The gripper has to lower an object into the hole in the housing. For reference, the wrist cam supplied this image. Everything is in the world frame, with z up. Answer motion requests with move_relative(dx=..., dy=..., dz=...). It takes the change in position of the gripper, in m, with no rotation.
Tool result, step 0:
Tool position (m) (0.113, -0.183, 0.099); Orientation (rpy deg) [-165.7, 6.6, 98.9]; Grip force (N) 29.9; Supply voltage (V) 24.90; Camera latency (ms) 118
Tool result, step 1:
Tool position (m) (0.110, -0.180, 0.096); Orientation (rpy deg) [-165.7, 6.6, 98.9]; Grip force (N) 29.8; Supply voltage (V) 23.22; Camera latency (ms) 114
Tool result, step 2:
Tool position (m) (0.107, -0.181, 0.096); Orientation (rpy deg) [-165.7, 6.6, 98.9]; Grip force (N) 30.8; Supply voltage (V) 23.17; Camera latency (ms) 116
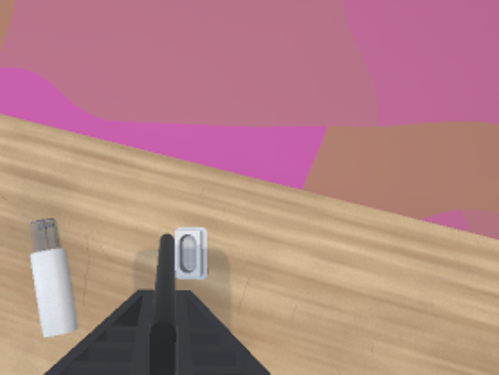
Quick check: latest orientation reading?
[-165.7, 6.6, 98.9]
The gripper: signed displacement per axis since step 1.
(-0.003, -0.001, 0.000)
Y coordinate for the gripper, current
-0.181
